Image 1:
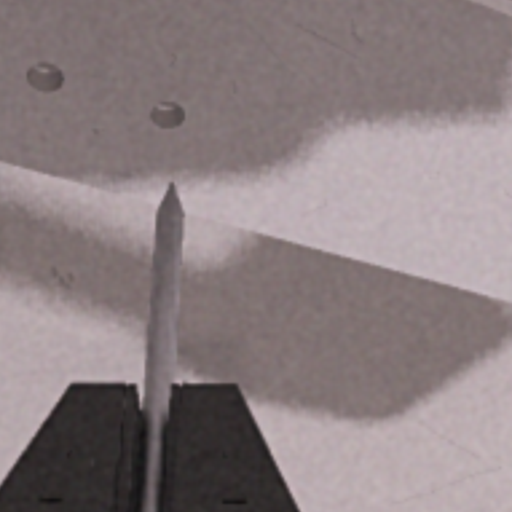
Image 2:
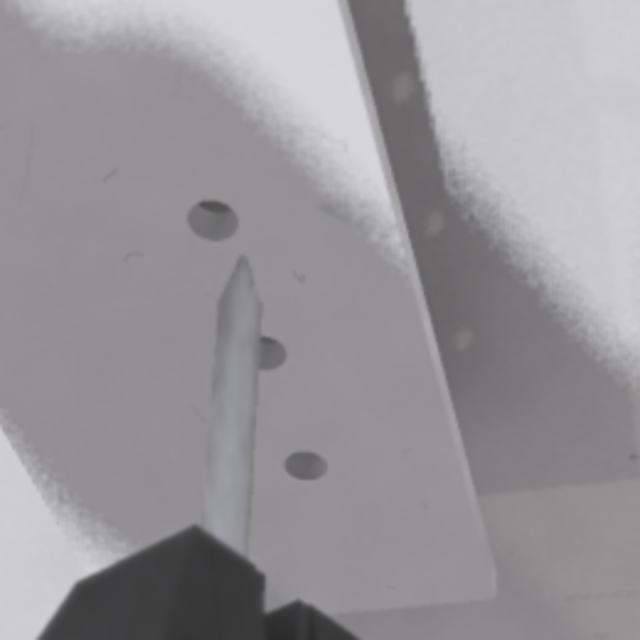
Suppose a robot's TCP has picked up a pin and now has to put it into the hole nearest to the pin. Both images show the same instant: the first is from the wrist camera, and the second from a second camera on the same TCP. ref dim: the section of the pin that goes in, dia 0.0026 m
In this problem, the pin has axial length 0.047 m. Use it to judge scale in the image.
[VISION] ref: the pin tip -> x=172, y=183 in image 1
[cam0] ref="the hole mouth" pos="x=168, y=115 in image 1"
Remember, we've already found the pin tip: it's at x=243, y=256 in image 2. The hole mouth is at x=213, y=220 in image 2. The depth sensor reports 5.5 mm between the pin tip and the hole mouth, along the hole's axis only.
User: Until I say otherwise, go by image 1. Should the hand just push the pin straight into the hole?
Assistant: No. Swing the pin's rear end 4° right, pivoting on its tip. Move the pin 3.3 mm towards the camera. Then guide it straight in.
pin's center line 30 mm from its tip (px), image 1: x=154, y=456
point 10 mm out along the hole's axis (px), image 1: x=170, y=193
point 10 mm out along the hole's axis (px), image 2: x=195, y=334
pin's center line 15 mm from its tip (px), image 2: x=230, y=453
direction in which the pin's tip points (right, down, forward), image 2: [0.02, -0.86, 0.51]
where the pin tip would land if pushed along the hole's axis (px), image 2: x=251, y=196
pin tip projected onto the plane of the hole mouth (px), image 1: x=171, y=142
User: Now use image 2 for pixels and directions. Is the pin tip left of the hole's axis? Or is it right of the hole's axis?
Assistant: right
